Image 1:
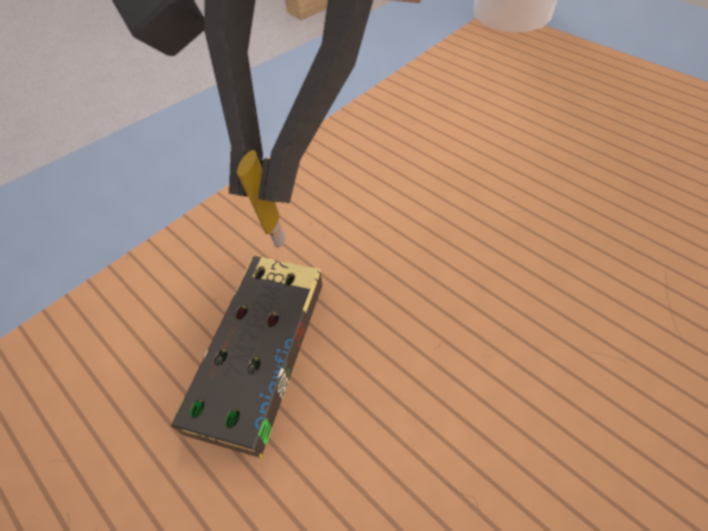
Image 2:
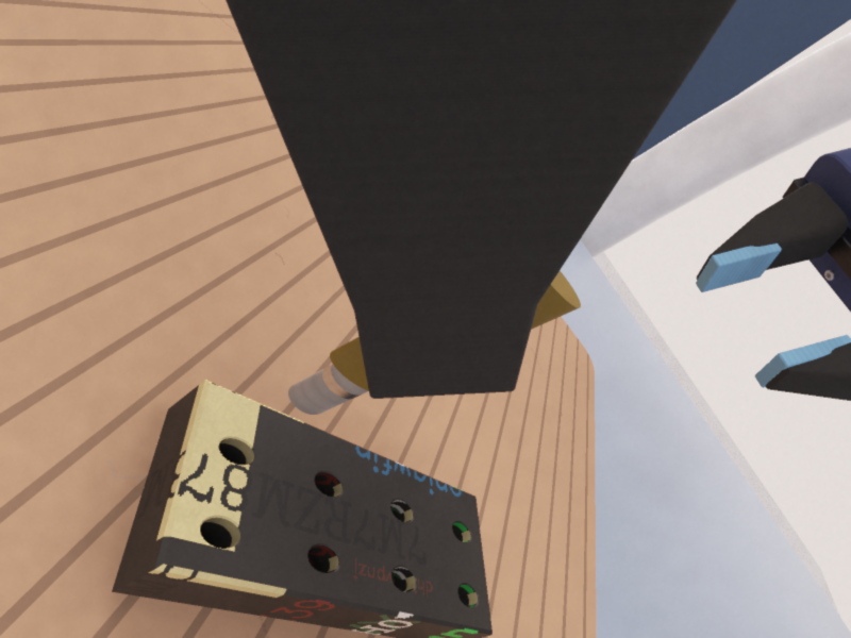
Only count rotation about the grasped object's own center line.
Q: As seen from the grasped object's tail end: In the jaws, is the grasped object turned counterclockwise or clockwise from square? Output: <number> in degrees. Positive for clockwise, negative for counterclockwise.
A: -1

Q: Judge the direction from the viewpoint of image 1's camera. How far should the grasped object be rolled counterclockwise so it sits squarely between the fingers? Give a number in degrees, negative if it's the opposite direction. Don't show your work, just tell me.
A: -1
